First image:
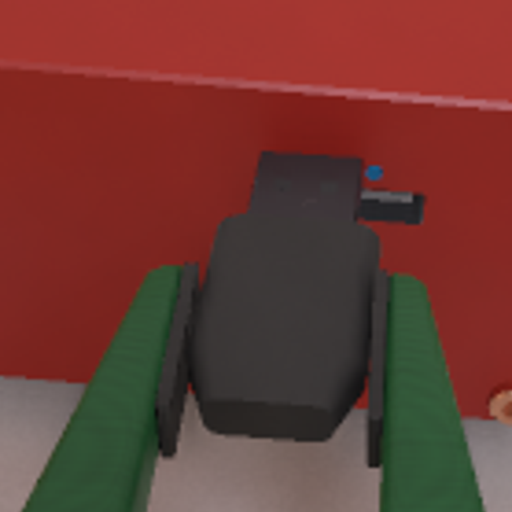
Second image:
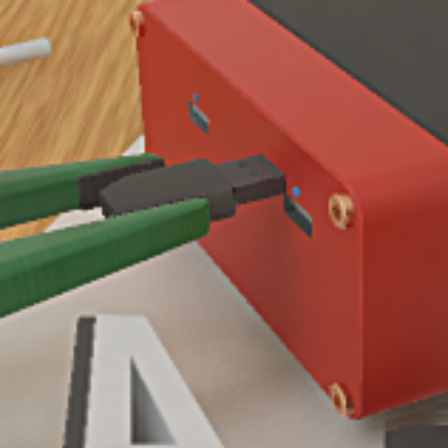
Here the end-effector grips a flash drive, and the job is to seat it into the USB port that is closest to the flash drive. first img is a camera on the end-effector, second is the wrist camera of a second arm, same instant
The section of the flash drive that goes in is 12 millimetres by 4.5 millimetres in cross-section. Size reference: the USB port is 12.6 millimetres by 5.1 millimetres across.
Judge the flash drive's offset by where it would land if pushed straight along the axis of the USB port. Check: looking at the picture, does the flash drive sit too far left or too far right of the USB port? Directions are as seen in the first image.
Too far left
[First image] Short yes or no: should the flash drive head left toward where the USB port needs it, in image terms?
No
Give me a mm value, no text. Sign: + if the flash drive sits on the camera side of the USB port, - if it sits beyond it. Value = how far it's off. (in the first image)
6.3
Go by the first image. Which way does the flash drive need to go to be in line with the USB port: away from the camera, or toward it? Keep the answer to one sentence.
It needs to go away from the camera.
